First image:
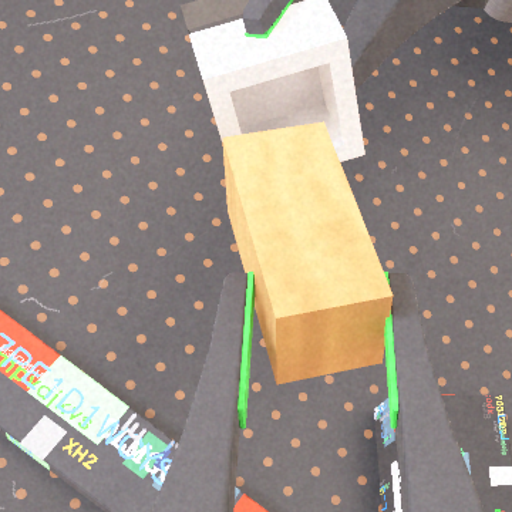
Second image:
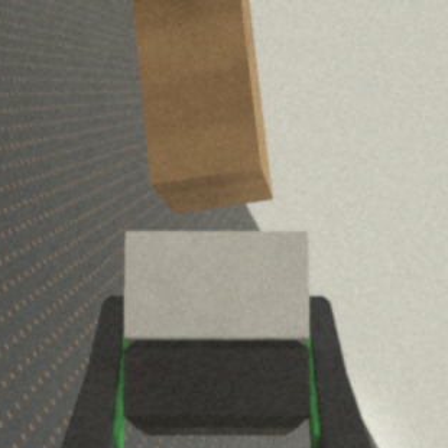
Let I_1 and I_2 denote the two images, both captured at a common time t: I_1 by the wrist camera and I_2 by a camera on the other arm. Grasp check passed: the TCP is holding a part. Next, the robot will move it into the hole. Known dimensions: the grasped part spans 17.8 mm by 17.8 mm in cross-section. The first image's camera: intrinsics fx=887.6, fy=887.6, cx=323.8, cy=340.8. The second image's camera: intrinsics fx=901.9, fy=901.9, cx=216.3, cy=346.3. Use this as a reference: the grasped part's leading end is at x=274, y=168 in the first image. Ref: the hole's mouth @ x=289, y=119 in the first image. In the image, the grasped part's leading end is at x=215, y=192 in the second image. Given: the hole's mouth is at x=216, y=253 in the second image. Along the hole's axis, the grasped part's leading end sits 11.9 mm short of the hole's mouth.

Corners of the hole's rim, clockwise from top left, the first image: x=229, y=92, x=329, y=62, x=343, y=144, x=252, y=172
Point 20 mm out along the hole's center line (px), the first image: x=315, y=185
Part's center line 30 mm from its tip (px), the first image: x=317, y=296
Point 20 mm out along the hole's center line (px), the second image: x=216, y=133
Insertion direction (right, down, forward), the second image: [0.00, 0.99, -0.14]
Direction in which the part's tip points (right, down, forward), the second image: [0.11, 0.98, -0.15]
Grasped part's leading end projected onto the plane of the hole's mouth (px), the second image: x=215, y=261
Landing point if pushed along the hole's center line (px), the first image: x=260, y=129
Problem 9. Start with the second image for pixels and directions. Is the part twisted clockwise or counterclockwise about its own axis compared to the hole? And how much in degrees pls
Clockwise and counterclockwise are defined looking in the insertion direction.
Clockwise, 10 degrees
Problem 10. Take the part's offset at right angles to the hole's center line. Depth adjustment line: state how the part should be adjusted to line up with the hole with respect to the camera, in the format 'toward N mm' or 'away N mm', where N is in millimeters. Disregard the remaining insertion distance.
toward 6 mm
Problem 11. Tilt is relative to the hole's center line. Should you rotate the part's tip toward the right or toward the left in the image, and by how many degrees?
Toward the left, 6°
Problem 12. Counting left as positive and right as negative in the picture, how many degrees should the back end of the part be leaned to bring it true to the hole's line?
-6°
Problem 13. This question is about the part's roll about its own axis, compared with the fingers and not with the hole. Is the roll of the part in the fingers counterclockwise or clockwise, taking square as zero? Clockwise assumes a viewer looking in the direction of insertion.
Clockwise
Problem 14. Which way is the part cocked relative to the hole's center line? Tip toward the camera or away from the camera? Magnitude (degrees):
0 degrees
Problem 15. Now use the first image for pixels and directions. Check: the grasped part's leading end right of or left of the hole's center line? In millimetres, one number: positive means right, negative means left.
-6
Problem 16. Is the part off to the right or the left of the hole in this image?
The left
